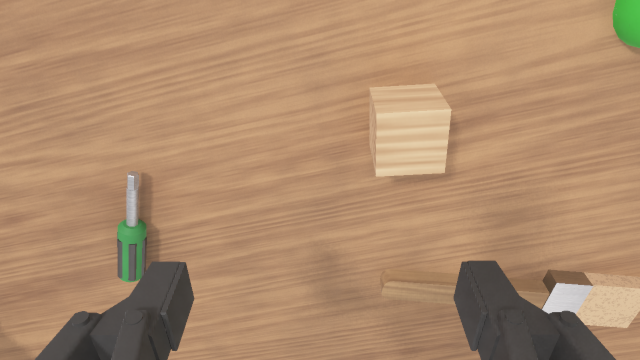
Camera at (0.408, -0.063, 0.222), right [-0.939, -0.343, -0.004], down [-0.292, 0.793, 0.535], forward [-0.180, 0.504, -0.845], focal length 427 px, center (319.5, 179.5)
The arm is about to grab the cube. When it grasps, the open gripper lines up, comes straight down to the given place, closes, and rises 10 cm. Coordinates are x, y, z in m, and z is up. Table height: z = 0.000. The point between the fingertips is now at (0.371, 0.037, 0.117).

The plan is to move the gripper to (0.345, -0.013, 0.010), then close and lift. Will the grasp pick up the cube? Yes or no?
No

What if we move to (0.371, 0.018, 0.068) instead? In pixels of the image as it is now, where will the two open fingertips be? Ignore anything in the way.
(229, 164) and (448, 163)

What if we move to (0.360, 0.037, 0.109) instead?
(226, 270) and (476, 270)

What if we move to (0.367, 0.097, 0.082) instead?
(193, 313) and (381, 313)

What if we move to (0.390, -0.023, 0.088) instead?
(190, 72) and (474, 70)
